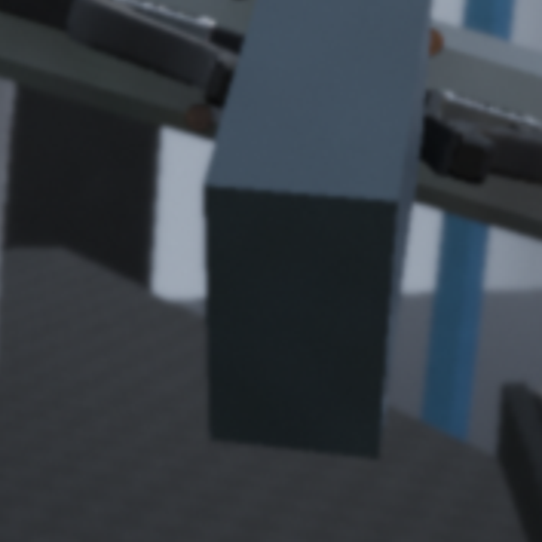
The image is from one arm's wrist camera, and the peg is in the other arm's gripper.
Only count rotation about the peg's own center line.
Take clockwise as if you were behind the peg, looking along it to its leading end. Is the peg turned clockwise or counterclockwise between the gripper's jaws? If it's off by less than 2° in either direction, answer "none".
clockwise

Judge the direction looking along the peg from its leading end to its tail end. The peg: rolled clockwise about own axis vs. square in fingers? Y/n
no

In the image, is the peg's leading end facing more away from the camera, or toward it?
toward

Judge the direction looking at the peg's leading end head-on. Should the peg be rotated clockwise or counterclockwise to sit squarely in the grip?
clockwise

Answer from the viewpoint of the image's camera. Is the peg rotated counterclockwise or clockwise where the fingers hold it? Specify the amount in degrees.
counterclockwise, 16°
